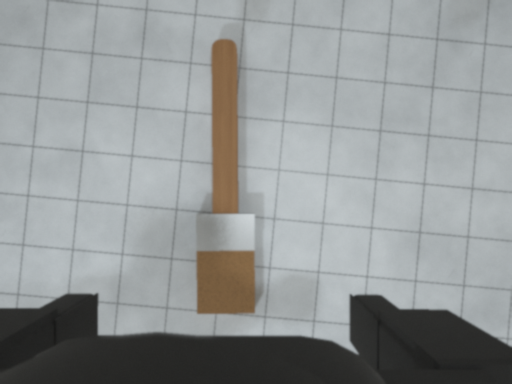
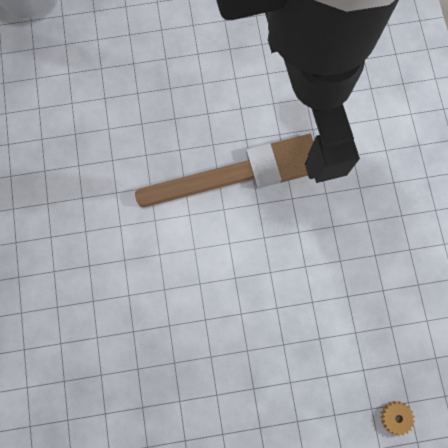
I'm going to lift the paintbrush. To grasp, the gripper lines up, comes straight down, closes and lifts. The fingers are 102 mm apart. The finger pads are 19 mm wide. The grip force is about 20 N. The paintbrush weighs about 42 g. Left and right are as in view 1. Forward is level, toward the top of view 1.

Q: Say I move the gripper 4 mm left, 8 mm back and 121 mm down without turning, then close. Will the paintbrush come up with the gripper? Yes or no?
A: Yes
